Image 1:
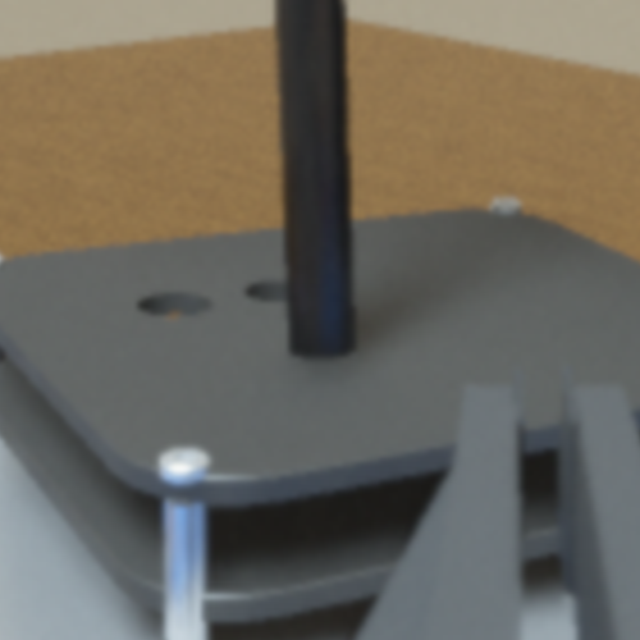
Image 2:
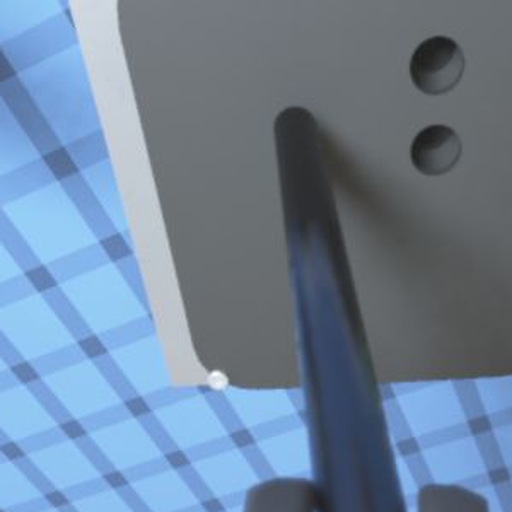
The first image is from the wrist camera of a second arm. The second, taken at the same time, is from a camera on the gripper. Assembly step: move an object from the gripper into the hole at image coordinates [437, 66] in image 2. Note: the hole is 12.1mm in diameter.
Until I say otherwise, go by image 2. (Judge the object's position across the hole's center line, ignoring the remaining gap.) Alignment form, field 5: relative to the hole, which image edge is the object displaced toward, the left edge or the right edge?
Left edge
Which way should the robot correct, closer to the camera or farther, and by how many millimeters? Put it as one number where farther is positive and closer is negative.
-9.9 mm
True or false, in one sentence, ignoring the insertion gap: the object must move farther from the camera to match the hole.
False, it must not move farther from the camera.
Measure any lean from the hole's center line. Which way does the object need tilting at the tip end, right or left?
Right
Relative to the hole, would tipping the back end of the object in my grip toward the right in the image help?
No
